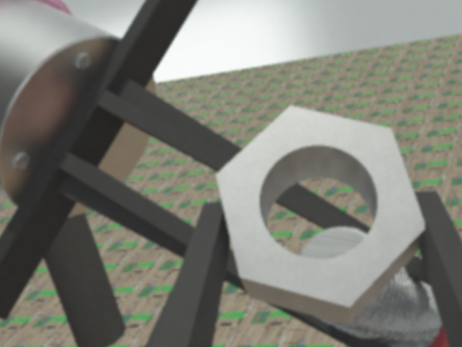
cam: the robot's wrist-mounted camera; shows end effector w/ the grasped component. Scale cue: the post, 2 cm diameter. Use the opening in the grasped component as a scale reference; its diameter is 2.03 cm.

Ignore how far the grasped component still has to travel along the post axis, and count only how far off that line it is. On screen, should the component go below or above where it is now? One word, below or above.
below
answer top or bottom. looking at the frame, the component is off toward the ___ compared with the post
top
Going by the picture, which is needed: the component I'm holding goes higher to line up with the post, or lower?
lower
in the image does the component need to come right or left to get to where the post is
left
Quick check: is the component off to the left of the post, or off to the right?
It's off to the right.
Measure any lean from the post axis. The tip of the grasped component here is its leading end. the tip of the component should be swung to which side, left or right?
right
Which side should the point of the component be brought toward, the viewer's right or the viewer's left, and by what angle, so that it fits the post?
The viewer's right, 20°
